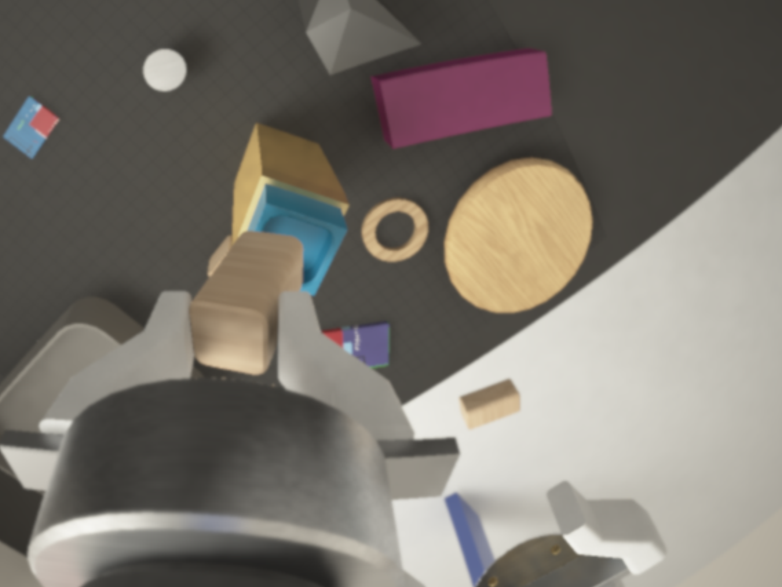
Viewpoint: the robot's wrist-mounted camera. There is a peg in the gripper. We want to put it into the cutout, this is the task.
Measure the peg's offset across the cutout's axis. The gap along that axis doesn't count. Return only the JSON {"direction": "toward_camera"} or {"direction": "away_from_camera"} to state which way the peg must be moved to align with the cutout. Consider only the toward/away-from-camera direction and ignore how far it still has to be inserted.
{"direction": "away_from_camera"}
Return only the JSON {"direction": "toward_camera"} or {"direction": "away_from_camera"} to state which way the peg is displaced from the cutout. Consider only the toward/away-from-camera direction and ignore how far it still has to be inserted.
{"direction": "toward_camera"}
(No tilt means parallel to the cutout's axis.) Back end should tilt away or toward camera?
away
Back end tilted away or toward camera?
toward
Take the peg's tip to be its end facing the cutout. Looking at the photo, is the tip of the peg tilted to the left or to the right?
To the right.
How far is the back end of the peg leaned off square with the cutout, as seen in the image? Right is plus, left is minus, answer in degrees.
-16°
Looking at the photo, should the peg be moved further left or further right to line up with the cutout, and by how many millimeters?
Further right, 8 mm
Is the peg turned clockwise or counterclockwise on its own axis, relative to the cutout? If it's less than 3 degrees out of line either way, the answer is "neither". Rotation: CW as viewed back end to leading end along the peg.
counterclockwise
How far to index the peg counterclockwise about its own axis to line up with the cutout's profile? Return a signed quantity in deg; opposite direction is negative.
-20
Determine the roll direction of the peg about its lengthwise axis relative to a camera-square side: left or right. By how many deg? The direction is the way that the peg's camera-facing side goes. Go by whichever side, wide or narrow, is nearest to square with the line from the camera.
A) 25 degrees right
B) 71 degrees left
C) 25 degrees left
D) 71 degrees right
C
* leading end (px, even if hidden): [270, 261]
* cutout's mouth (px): [291, 252]
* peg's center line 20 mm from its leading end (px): [255, 289]
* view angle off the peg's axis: 33 degrees
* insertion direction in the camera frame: [-0.03, -0.60, 0.80]
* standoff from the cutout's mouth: 1.3 cm
